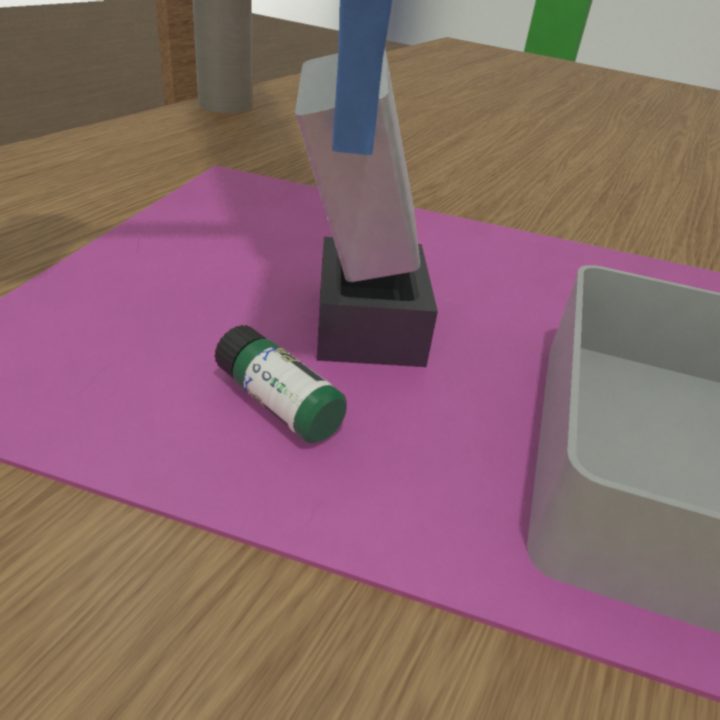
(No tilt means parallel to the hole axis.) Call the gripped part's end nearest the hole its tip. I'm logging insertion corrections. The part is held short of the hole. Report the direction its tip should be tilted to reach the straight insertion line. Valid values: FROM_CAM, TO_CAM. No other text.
TO_CAM
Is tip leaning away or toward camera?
away
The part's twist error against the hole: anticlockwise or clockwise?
The twist error is clockwise.
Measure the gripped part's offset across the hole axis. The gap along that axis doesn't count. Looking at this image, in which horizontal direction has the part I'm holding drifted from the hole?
To the right.
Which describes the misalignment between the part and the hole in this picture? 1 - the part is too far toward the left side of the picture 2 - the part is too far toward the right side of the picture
2
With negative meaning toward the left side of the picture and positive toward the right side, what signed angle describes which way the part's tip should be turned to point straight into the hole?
-17°
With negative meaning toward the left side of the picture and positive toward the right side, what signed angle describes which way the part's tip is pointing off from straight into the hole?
+17°
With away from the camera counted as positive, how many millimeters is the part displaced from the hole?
-8 mm
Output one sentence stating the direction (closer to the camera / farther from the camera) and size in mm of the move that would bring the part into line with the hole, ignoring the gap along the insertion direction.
Move it 8 mm farther from the camera.
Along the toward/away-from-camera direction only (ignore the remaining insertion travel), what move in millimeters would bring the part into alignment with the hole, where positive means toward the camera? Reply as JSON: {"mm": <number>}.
{"mm": -8}
